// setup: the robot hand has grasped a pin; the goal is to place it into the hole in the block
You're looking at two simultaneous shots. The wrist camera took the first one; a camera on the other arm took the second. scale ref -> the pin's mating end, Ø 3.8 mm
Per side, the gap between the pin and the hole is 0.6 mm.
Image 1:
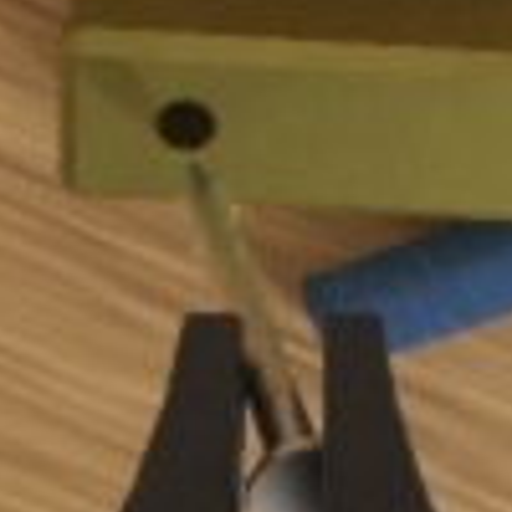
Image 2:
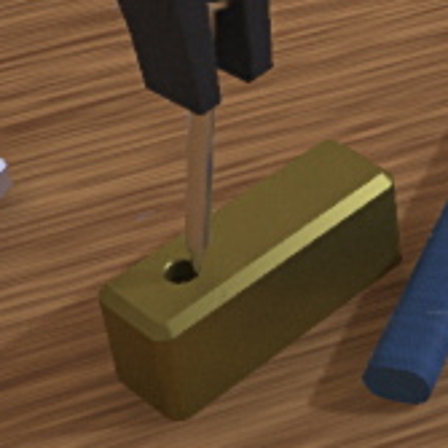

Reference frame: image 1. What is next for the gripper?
Tilt the pin's tail end 13° to the left, pivoting on its tip. Move the pin 0.0008 m to the left and 0.0028 m toward the viewer. Then guide it straight in.
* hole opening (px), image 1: (185, 127)
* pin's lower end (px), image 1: (191, 162)
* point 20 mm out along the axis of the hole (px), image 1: (171, 253)
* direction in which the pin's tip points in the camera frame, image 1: [-0.22, -0.50, 0.84]
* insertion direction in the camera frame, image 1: [0.00, -0.51, 0.86]
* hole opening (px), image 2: (181, 270)
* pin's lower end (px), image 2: (196, 271)
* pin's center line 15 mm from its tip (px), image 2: (199, 183)
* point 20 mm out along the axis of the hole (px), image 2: (161, 167)
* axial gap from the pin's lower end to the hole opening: 0.0011 m
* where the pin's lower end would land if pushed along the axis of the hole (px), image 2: (197, 276)
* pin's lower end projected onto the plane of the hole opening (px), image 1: (191, 156)
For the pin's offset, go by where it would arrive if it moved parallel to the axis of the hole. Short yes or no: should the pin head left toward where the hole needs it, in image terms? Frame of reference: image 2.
Yes
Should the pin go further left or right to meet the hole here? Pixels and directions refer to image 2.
left
